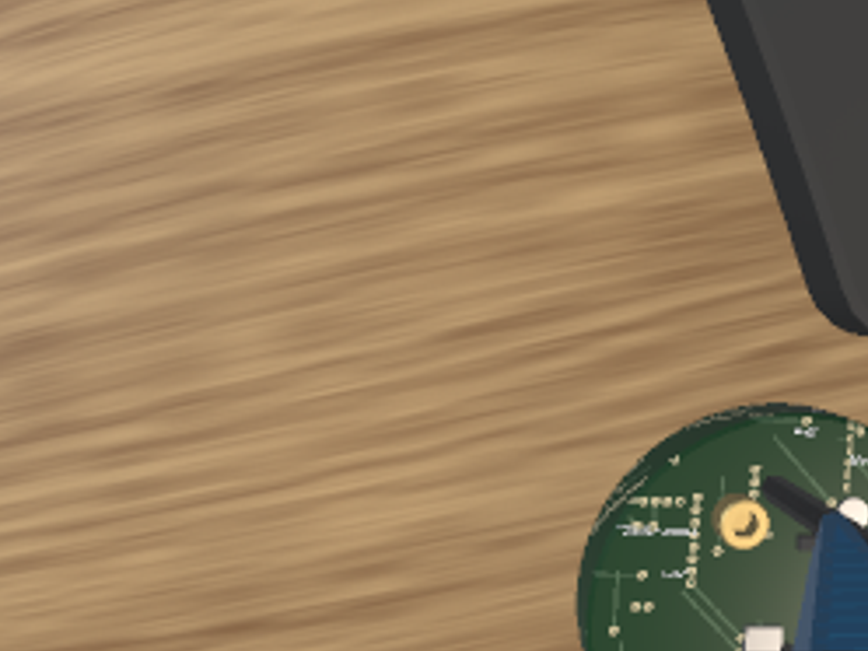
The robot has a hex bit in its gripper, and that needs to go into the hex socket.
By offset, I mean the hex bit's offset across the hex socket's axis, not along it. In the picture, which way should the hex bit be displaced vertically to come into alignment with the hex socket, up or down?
Down
